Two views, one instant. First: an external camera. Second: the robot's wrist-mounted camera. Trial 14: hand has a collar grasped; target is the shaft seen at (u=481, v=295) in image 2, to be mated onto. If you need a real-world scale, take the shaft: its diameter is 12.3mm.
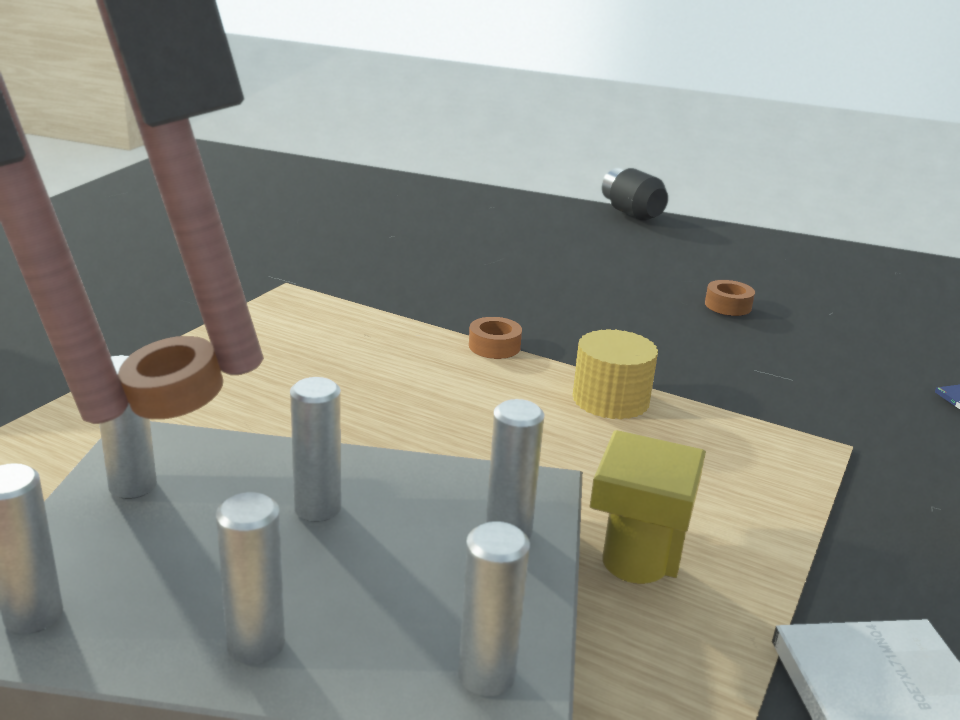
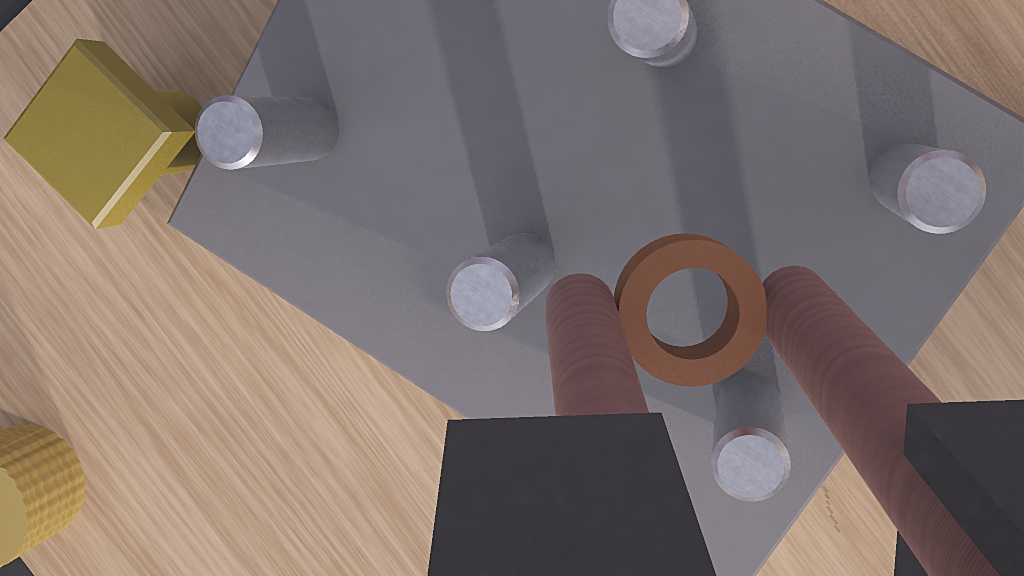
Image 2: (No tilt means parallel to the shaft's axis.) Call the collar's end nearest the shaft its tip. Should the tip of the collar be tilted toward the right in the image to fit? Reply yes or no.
yes
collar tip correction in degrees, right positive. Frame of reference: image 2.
11.7
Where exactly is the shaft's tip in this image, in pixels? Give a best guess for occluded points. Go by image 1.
x=315, y=387
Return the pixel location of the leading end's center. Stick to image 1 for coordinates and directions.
x=177, y=392
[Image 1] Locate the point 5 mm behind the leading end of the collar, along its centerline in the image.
x=171, y=374
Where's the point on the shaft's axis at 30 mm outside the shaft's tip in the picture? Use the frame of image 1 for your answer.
x=312, y=273
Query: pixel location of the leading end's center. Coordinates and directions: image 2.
x=683, y=303
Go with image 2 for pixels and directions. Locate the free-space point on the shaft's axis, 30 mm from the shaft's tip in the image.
x=429, y=332
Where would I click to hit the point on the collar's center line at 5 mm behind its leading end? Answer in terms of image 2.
x=688, y=309
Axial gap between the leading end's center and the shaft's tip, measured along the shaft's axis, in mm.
4 mm
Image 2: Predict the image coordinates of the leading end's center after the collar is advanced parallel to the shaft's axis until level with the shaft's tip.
x=684, y=298
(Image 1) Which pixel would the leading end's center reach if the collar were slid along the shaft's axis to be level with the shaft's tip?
x=179, y=409
